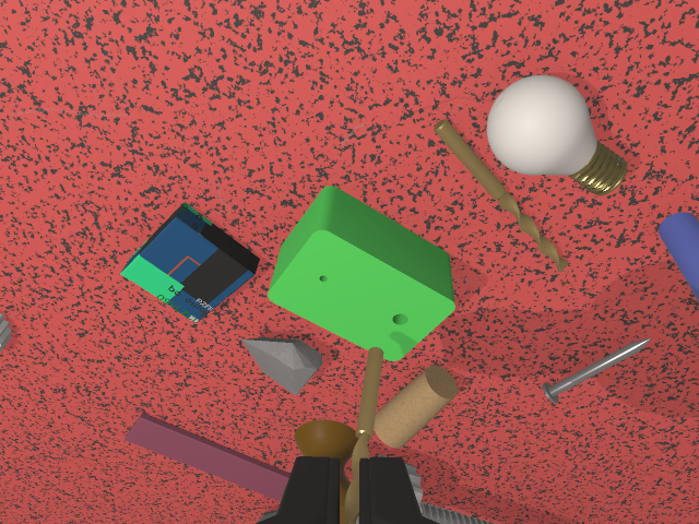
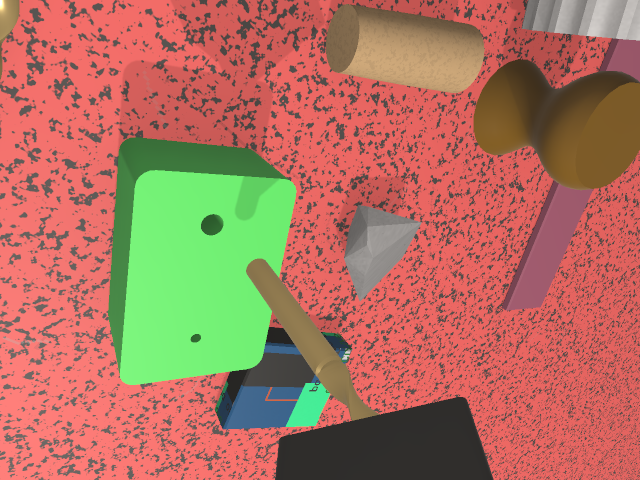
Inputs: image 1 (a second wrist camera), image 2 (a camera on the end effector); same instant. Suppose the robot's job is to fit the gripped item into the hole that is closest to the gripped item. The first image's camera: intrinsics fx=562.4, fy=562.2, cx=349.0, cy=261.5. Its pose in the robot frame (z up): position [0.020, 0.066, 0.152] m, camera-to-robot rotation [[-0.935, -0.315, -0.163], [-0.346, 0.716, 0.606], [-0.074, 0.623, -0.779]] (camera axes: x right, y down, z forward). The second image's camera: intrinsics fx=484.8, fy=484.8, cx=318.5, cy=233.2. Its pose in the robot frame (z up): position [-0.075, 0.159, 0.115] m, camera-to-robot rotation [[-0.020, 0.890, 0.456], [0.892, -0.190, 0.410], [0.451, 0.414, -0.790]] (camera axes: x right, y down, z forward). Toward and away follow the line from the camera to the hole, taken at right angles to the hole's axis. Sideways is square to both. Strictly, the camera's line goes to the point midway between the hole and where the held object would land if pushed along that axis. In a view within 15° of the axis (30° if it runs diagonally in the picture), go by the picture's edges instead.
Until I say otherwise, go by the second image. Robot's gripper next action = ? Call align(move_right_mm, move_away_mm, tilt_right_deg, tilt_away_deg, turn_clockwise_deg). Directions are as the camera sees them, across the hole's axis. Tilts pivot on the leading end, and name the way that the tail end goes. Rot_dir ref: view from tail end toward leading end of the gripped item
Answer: align(-2.2, -7.4, 0, -4, 0)
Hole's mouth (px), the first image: (400, 319)
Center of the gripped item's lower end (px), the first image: (376, 351)
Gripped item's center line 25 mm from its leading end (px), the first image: (366, 419)
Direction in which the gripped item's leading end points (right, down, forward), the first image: [0.14, -0.62, 0.77]
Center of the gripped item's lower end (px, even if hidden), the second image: (256, 267)
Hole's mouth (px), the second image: (212, 224)
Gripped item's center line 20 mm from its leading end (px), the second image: (300, 328)
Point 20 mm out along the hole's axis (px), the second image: (243, 270)
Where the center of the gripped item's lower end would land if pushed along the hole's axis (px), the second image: (238, 243)
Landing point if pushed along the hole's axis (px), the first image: (377, 325)
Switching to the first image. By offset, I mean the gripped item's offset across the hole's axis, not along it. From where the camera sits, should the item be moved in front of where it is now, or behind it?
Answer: in front
